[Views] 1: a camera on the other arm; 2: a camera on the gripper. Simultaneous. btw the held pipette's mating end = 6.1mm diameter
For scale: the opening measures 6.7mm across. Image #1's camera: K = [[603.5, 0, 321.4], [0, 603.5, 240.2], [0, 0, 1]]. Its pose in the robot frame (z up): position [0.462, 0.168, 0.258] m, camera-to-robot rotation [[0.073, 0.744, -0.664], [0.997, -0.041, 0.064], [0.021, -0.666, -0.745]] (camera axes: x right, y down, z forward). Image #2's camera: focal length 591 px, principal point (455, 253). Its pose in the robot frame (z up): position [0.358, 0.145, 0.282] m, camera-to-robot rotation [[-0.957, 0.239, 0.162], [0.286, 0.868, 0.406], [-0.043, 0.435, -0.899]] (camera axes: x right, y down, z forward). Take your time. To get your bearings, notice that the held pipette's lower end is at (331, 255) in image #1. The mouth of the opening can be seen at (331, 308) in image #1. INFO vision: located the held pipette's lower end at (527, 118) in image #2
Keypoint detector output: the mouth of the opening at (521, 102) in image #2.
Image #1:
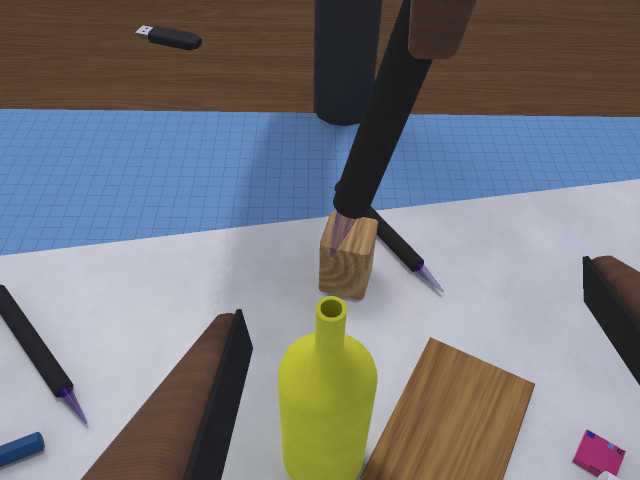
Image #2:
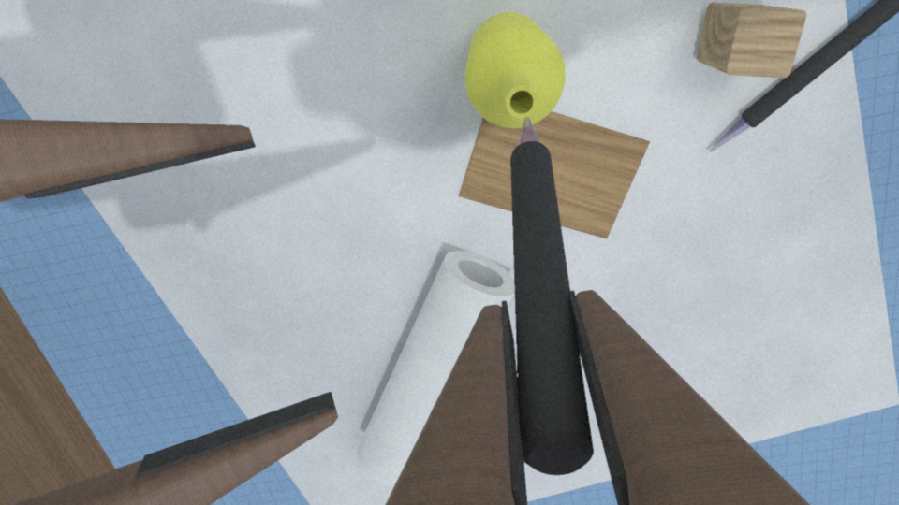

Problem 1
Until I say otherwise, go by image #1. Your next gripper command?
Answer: Swing the held pipette's tail end 11 deg to the left and 3 deg away from the viewer, pivoting on its tip. Shift the held pipette 1 mm to the right. Then slide it straight in.
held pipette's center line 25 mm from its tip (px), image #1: (355, 194)
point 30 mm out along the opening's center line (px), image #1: (335, 242)
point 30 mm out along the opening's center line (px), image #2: (528, 127)
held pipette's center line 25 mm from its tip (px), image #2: (531, 167)
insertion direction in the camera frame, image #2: [0.04, -0.43, 0.90]
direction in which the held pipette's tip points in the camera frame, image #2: [0.06, -0.61, 0.79]
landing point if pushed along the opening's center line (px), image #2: (521, 99)
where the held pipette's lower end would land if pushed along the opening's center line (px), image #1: (328, 308)
